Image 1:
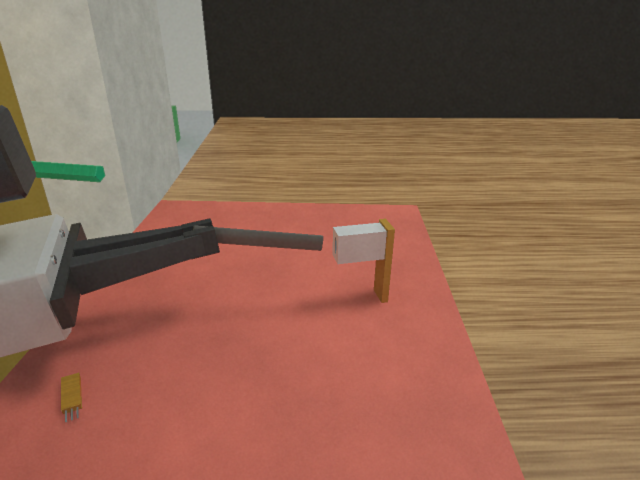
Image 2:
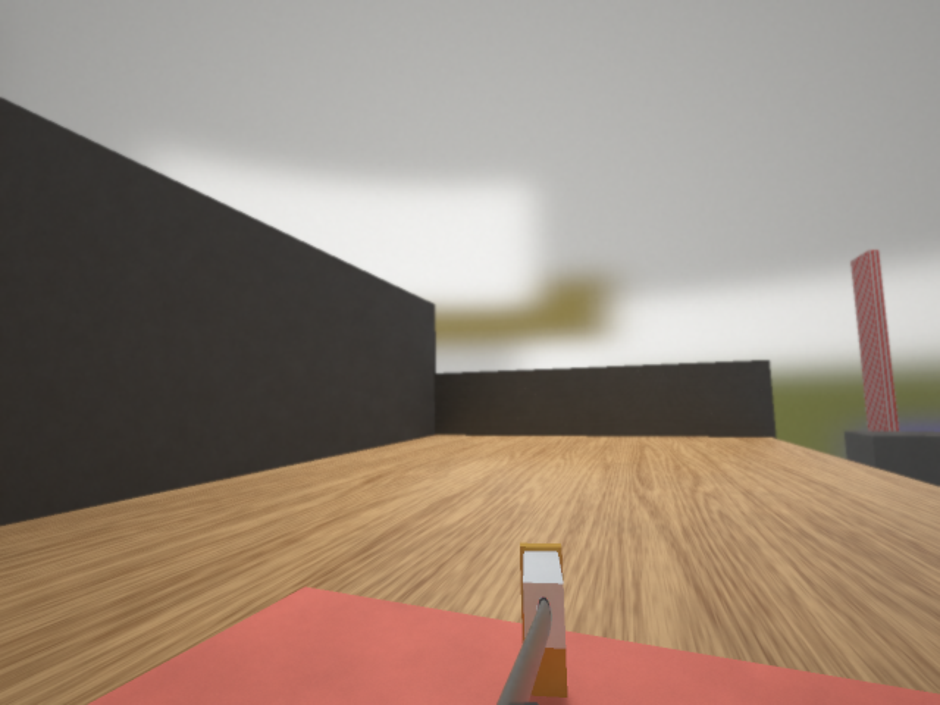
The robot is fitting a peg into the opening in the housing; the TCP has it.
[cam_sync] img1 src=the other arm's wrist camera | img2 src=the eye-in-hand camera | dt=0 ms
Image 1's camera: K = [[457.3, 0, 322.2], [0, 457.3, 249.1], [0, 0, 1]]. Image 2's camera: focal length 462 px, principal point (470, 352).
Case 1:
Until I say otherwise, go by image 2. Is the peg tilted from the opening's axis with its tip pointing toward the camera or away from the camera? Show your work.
Tip at (544, 618)
30 mm back along its center line: (529, 659)
If it were straight, that would be at (548, 677)
The difference has a component of 16.1 px toward the camera
At about 4.38 px/mm, that's 16.1 / 4.38 = 3.7 mm
Its rear end leans asin(3.7 / 30) = 7° that way, so its tip points away from the camera
Final answer: Away

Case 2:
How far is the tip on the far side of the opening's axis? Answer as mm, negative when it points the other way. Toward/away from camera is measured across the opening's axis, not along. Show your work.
Image 2: tip at (544, 618), opening at (544, 615)
Image 1: tip at (322, 243), opening at (335, 245)
Let g be the gap along the axis, d the offset away from image 2's camera, and s the offset to the right in image 2
s ≈ 0.1 mm
In image 2 it looks 0.9 mm out along the axis: 0.4 g + 0.91 d = 0.9
In image 1 it looks 7.7 mm out along the axis: 0.97 g + 0.11 d - 0.21 s = 7.7
Solving: g = 8.3 mm, d = -2.6 mm
Final answer: -2.6

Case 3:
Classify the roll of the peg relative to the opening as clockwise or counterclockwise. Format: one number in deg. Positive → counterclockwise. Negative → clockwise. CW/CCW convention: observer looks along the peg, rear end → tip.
1

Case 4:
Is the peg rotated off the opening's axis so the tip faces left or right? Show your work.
Tip at (544, 618)
30 mm back along its center line: (529, 659)
If it were straight, that would be at (548, 677)
The difference has a component of 18.0 px left
At about 4.14 px/mm, that's 18.0 / 4.14 = 4.3 mm
Its rear end leans asin(4.3 / 30) = 8° that way, so its tip points right
Final answer: Right
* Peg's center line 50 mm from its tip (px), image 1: (241, 237)
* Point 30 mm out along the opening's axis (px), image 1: (288, 250)
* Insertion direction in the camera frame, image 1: [0.97, -0.10, 0.21]
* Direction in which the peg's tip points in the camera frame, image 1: [0.99, 0.07, 0.14]
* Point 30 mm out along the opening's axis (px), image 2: (547, 668)
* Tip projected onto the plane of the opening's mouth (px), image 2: (543, 606)
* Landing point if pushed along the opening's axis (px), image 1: (335, 241)
